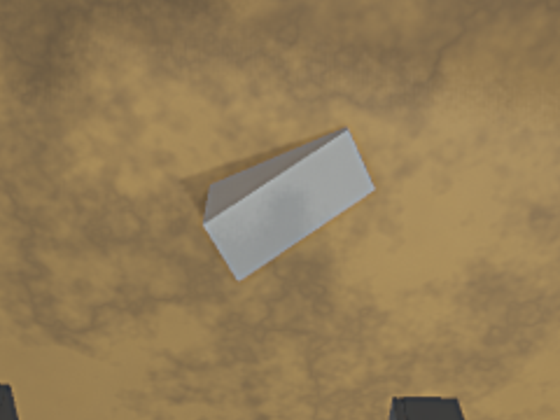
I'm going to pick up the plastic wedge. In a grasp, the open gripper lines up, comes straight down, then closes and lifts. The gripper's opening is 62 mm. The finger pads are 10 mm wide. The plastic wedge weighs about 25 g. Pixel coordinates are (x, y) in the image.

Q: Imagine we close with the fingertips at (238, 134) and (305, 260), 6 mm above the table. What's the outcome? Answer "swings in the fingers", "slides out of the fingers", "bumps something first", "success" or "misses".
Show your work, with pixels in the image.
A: Way in: clear.
The fingers overlap it by 17 mm from their tips.
Width at the pads: 27 mm
Once gripped, the pads press on it head-on.
Weight: about 25 g
Center of mass: (273, 205), 0 mm horizontally from the middle of where it's gripped
The pads can hold that.
Answer: success
